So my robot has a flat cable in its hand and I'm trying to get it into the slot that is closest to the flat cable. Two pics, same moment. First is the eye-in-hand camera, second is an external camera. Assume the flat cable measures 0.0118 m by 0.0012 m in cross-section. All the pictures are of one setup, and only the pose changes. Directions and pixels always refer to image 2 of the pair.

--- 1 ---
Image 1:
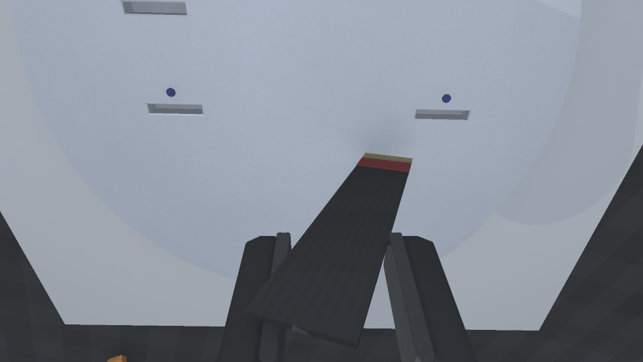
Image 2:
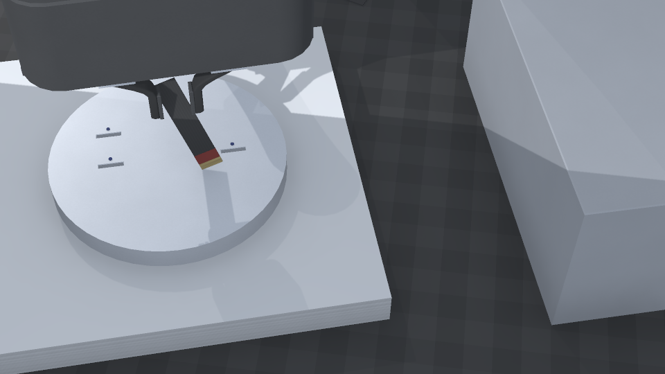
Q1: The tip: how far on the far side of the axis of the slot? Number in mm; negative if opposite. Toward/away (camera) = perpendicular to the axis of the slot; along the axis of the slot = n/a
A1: -11.3
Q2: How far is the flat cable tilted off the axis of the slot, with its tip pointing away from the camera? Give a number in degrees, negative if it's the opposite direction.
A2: -8.2
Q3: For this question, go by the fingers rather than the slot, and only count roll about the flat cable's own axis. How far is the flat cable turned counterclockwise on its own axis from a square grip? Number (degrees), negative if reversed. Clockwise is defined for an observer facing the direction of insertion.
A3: -1.6
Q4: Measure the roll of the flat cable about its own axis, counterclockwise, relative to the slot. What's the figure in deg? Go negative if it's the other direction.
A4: 1.3
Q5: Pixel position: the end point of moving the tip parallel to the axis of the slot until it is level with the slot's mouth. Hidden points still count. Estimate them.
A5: (212, 167)

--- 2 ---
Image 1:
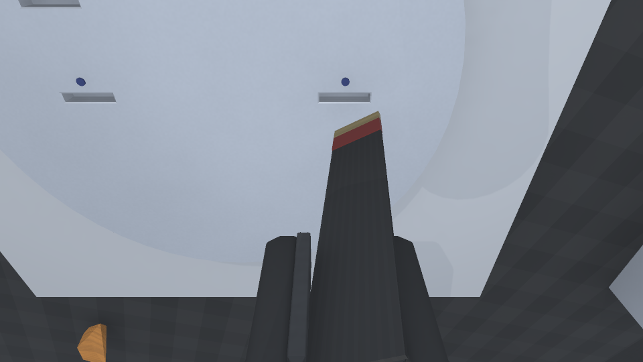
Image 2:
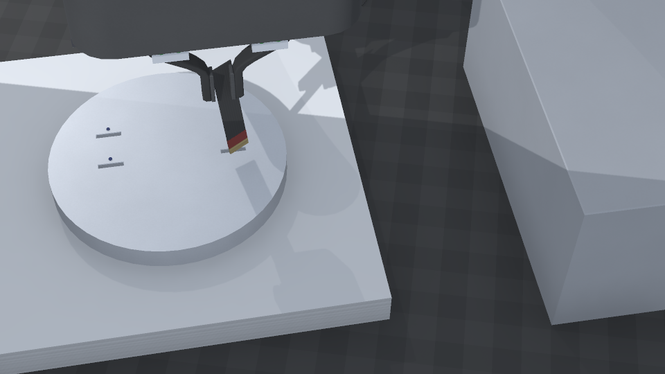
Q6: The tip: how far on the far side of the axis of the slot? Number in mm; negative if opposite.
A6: -3.9
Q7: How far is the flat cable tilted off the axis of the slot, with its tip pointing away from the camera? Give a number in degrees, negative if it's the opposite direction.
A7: -1.6
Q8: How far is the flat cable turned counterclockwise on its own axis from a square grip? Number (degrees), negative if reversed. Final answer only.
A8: 29.2
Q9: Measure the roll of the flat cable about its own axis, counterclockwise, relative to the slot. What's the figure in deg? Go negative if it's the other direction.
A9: 29.3
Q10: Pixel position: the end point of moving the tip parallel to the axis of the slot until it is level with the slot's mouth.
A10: (239, 154)

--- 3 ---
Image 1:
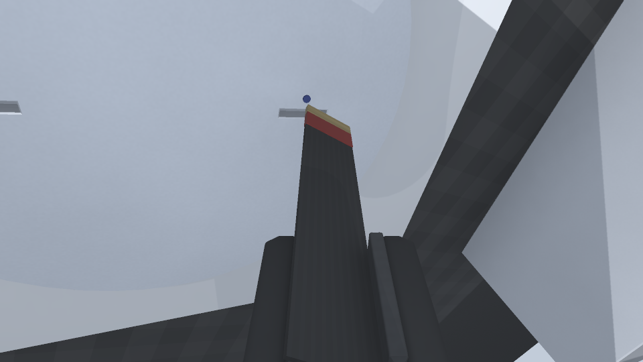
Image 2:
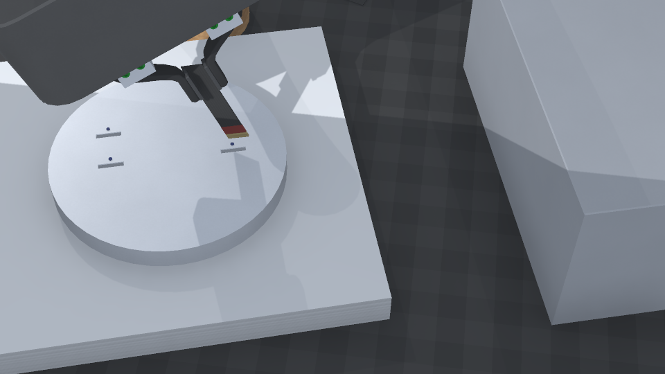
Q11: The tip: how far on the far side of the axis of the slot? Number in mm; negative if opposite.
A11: 2.8
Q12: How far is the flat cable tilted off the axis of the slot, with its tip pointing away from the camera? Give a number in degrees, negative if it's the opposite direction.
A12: 1.6
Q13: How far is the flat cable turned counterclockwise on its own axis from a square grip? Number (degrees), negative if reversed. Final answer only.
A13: -30.1
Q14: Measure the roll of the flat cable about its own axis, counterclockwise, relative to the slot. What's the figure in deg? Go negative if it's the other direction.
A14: -19.1
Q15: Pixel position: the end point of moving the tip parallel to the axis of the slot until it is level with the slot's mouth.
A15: (239, 145)

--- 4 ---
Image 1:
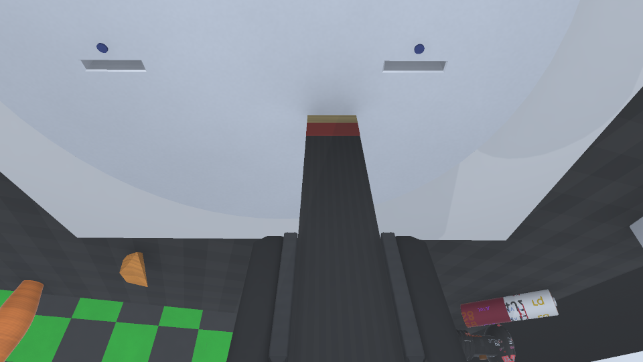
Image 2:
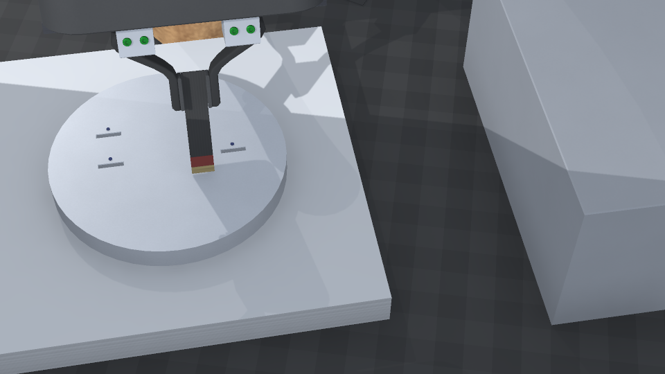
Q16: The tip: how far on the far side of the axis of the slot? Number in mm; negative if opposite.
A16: -14.3
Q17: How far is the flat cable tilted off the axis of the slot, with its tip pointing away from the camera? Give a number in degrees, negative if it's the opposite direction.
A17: -16.2
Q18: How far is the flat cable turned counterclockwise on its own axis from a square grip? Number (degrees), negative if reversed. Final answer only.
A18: 0.0
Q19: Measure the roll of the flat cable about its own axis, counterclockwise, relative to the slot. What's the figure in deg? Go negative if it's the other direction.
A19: 0.0
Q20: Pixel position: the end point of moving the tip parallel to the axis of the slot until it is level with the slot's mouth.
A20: (203, 172)

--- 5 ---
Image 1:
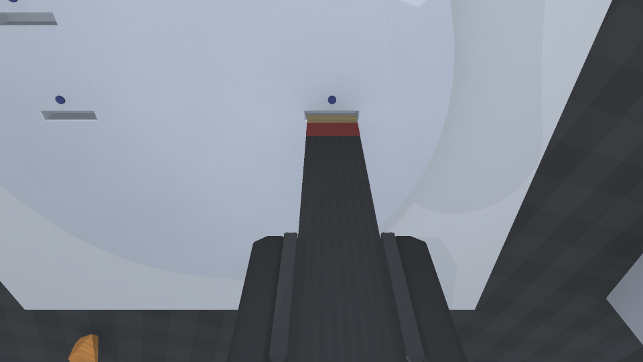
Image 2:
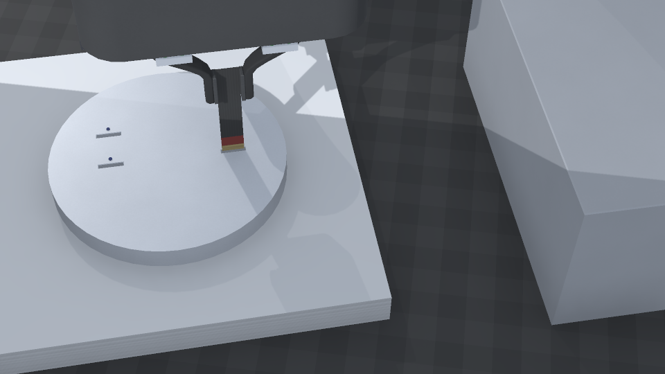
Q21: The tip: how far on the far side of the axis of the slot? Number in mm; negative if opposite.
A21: 0.0
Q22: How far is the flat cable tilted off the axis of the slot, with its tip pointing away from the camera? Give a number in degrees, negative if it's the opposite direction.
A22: 0.0
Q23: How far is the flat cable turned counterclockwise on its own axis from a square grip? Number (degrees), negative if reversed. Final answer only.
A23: 0.0
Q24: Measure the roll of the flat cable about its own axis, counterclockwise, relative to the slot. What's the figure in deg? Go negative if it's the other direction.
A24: 0.0
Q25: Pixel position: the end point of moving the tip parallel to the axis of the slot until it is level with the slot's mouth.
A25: (233, 149)

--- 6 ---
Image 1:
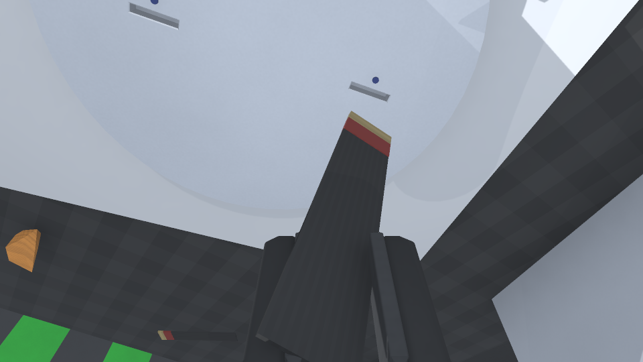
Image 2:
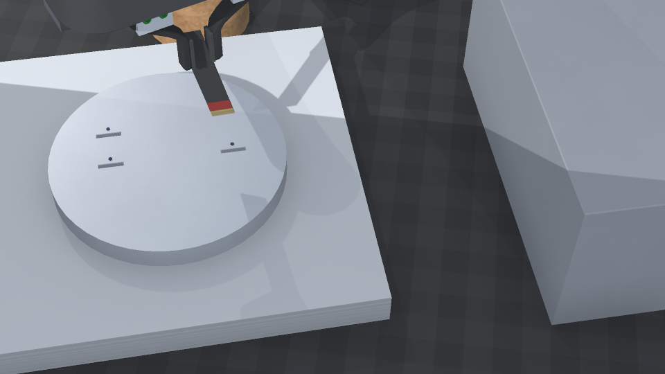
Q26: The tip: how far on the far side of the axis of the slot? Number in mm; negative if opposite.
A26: 1.6
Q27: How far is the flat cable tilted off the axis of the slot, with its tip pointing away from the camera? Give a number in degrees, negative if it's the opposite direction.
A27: 0.1
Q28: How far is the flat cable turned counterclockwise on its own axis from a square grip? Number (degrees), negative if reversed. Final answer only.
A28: -30.0
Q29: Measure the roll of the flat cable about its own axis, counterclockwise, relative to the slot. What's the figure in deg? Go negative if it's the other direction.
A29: -10.0
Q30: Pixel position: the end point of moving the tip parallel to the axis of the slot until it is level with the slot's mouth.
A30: (226, 148)
